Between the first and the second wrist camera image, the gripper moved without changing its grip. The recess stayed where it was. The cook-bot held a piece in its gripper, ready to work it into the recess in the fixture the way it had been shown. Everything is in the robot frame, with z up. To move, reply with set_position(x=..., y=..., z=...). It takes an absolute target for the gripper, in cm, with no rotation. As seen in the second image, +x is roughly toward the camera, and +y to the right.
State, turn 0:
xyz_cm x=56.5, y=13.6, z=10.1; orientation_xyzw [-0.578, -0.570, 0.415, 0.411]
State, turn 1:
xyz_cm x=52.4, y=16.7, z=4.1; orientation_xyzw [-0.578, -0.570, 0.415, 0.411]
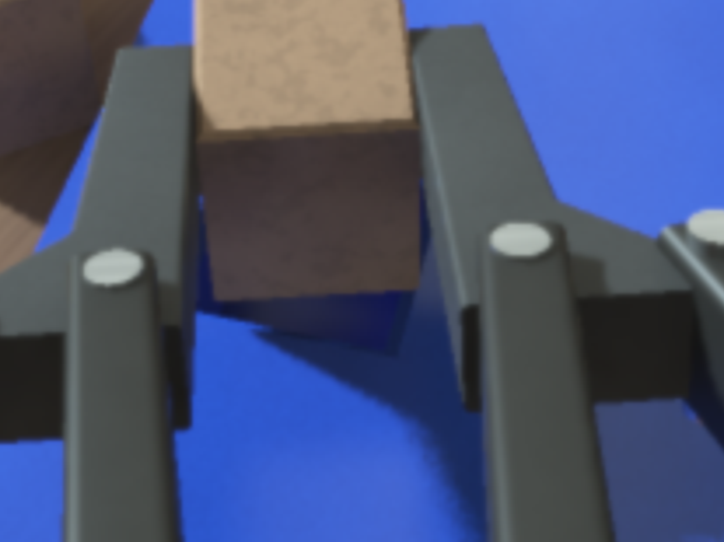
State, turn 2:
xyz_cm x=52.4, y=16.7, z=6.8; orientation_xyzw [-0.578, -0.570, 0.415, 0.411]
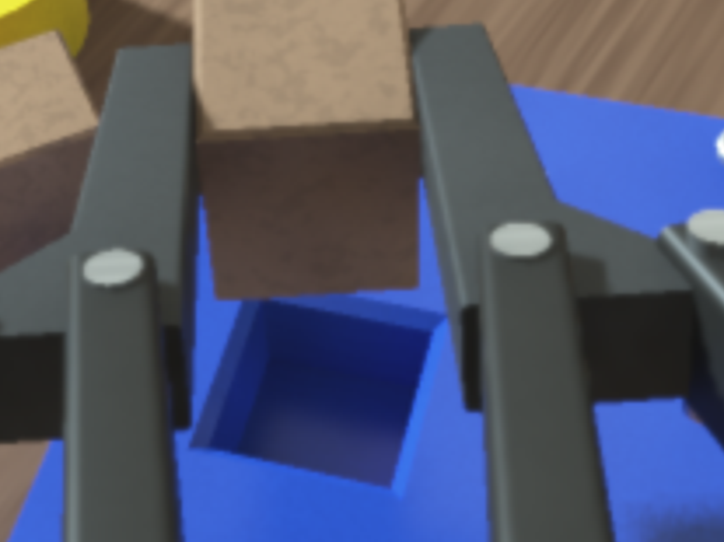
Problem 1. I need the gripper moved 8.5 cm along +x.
set_position(x=60.9, y=16.7, z=6.8)
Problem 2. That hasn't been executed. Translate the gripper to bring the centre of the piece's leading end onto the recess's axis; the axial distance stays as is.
set_position(x=52.5, y=16.7, z=6.8)
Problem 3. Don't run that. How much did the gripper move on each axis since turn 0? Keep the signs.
x=-4.1, y=3.1, z=-3.3
